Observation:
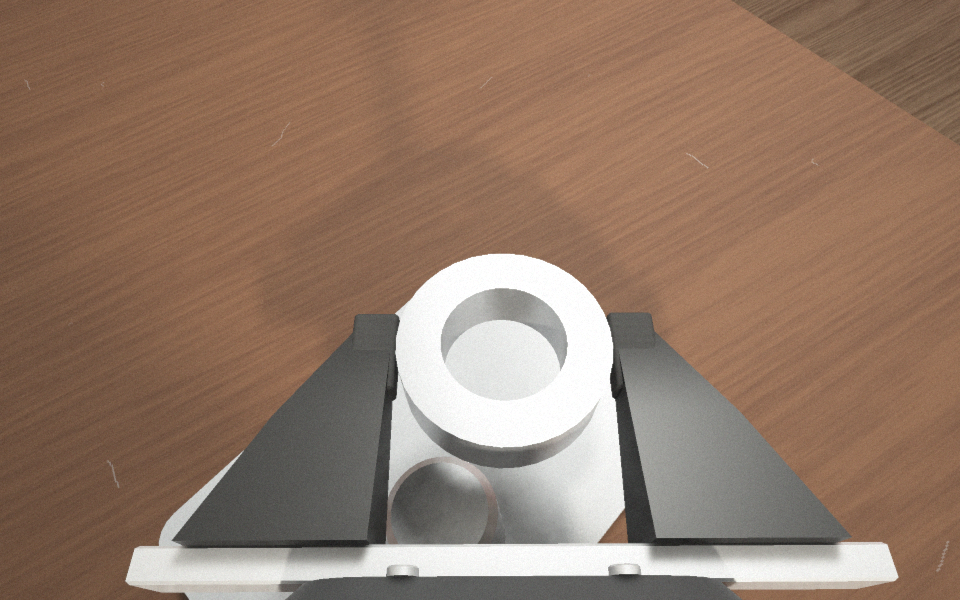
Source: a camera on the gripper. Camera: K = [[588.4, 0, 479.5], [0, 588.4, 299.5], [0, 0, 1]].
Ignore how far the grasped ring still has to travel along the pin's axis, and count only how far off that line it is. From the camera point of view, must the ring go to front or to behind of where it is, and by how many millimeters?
To front, 22 mm

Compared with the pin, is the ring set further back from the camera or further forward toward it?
Further back

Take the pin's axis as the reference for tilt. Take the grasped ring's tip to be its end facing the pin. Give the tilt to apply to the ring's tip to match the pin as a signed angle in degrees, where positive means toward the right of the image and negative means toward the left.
+4.9°

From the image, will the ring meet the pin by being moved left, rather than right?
Yes

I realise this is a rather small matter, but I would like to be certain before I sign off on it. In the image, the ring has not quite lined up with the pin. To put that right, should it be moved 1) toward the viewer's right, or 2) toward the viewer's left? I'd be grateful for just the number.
2

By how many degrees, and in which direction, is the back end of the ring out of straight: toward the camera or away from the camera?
1.7°, toward the camera

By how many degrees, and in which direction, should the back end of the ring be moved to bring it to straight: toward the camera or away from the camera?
1.7°, away from the camera

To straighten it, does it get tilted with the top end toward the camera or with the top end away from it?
Top away
